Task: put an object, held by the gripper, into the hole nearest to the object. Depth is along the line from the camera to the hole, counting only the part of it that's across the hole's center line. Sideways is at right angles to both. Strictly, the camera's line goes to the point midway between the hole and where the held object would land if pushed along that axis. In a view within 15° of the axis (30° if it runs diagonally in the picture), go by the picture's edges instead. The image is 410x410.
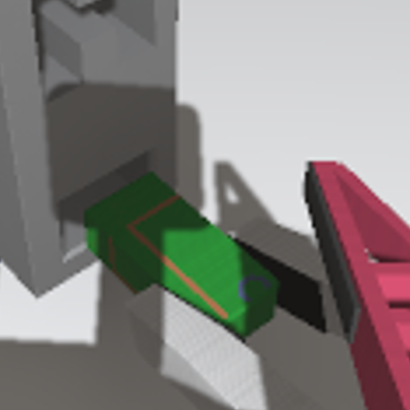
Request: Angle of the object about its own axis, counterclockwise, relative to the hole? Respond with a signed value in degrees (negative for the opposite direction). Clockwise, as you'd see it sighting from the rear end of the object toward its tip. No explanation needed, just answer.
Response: 0

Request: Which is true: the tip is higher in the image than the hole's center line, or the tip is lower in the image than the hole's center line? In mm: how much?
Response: 1.0 mm higher

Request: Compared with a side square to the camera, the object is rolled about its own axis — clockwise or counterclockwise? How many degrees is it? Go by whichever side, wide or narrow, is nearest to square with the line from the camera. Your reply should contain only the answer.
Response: 28 degrees clockwise
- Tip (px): (117,207)
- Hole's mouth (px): (109,204)
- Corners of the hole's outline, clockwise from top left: (60,203), (151,151), (152,205), (66,257)
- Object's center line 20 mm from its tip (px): (165,251)
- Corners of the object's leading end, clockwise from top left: (84,210), (146,173), (147,204), (87,241)
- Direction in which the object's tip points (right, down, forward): [-0.63, -0.55, 0.55]
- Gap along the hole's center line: 2.2 mm
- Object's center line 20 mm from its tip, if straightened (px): (165,251)
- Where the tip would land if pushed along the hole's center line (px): (112,202)
